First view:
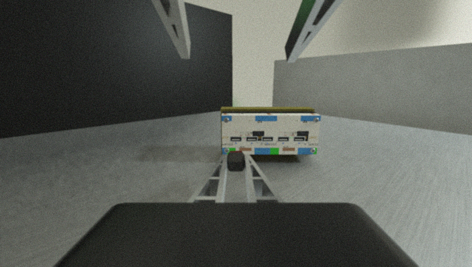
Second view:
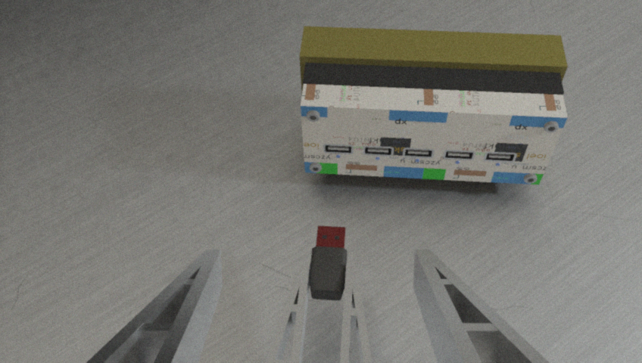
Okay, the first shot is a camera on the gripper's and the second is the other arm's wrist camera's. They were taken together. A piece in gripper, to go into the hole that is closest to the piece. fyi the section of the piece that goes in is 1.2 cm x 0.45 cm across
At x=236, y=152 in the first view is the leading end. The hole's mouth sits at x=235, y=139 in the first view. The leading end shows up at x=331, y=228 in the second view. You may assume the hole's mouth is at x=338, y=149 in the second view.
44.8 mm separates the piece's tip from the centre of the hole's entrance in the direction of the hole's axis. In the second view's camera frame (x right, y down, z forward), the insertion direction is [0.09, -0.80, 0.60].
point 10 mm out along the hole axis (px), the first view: x=235, y=141
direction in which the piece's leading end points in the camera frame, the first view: [0.00, -0.26, 0.96]
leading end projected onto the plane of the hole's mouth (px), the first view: x=236, y=139
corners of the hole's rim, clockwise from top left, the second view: x=325, y=145, x=351, y=146, x=351, y=153, x=325, y=151
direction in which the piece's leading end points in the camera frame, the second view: [0.08, -0.80, 0.60]
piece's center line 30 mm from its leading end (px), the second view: x=326, y=291
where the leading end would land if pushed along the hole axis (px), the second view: x=338, y=149
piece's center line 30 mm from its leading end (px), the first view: x=236, y=165

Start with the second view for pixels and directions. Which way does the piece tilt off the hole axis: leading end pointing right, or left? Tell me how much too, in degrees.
0°
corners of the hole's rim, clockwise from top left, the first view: x=230, y=137, x=241, y=137, x=241, y=141, x=230, y=141
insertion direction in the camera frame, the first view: [0.00, -0.27, 0.96]

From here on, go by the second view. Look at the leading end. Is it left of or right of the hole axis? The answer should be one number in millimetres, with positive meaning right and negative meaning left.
0.1

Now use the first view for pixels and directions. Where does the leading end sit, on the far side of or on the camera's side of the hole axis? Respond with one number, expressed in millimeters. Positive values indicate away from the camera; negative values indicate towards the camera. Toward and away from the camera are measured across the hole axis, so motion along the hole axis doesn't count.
0.1
